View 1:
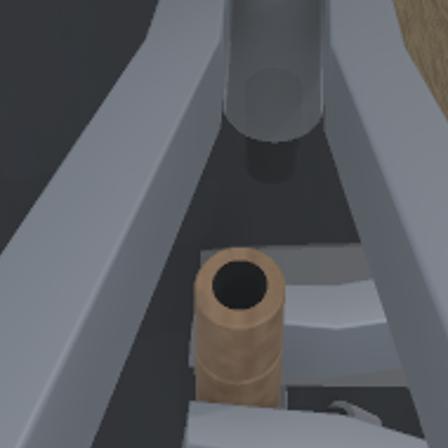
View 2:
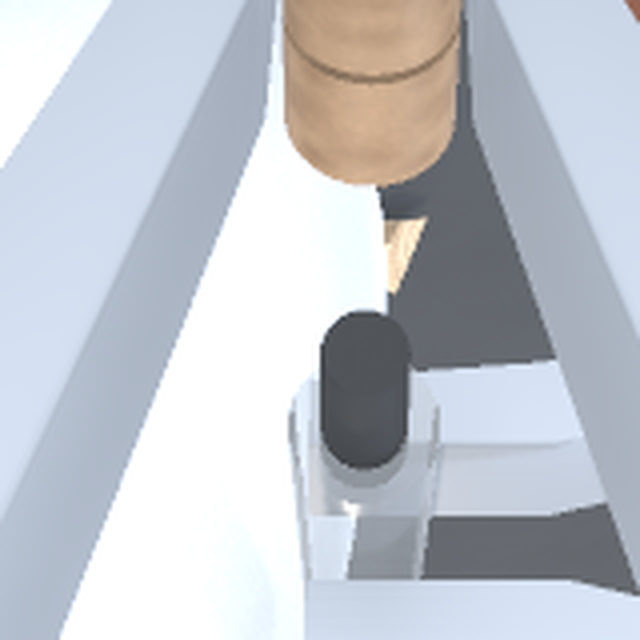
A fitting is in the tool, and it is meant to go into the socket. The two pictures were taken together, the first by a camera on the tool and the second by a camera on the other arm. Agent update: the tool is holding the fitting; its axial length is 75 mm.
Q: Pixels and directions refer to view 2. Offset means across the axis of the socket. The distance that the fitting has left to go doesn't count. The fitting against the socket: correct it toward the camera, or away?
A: away
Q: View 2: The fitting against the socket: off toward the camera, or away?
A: toward the camera
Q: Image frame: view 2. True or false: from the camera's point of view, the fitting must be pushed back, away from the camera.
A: True
